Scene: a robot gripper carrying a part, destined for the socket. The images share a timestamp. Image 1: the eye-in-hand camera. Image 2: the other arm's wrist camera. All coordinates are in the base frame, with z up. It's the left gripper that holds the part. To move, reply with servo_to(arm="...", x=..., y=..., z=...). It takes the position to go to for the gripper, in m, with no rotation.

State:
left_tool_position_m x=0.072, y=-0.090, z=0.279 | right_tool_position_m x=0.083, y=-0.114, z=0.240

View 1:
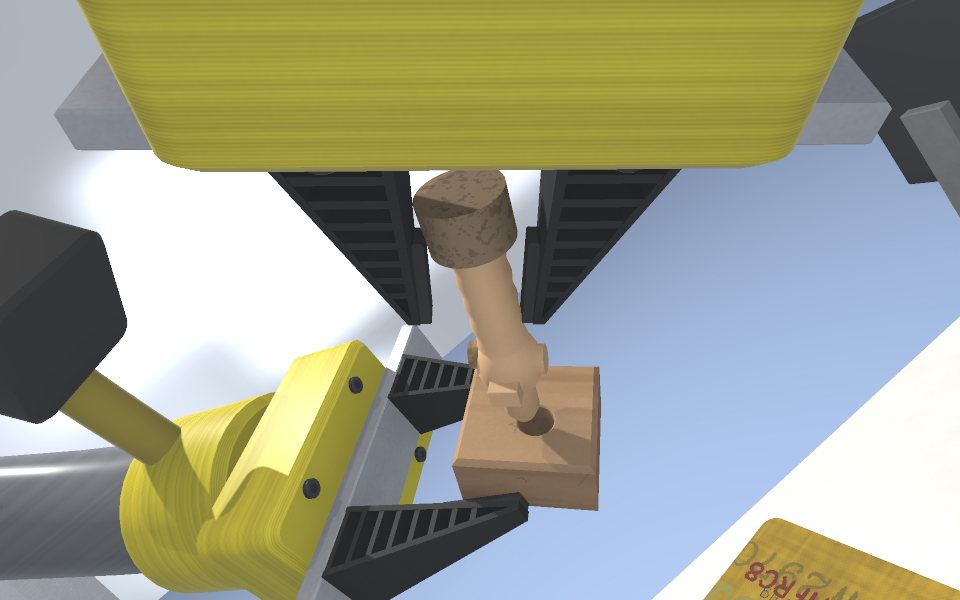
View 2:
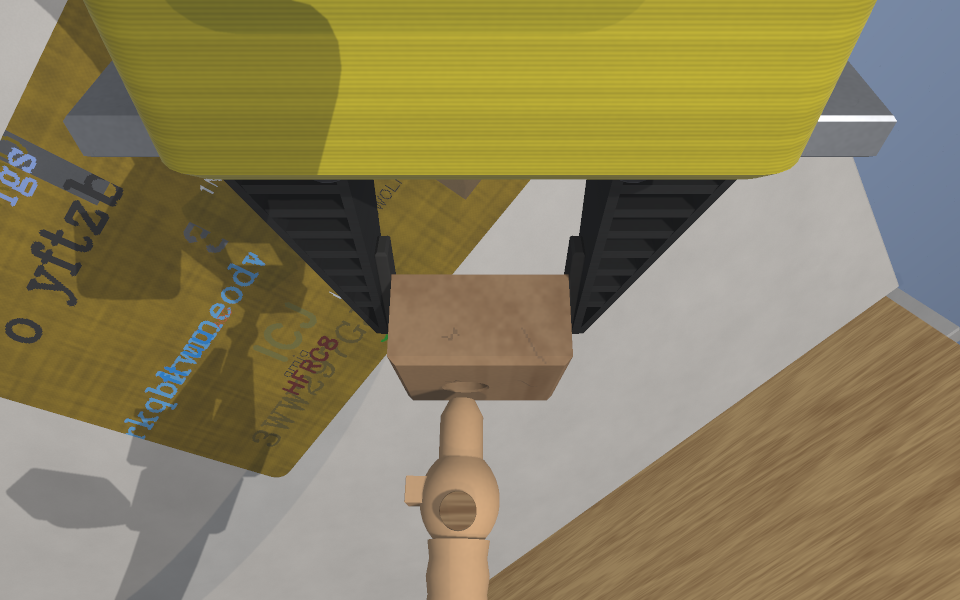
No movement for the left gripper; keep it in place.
servo_to(arm="left", x=0.072, y=-0.090, z=0.279)
